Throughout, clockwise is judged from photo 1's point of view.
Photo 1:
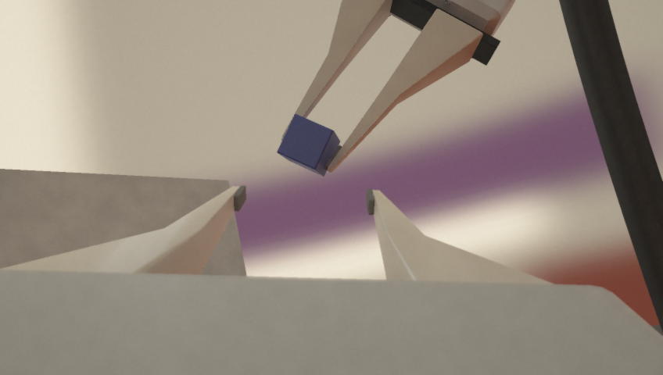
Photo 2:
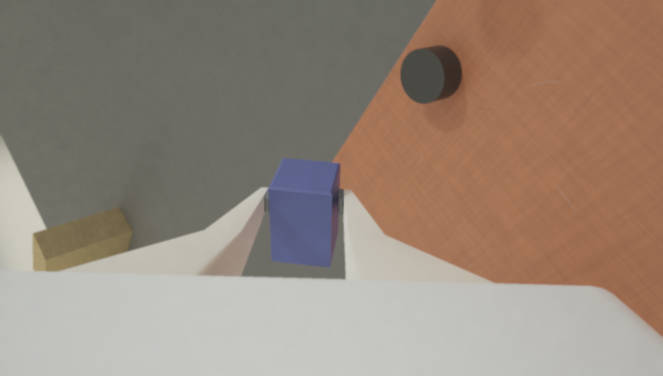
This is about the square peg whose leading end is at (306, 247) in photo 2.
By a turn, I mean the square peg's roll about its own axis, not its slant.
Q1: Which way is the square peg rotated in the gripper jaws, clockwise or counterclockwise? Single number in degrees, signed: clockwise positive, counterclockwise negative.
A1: -7
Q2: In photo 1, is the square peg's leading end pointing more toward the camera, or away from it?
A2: toward
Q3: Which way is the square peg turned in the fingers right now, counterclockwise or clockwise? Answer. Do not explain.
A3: counterclockwise
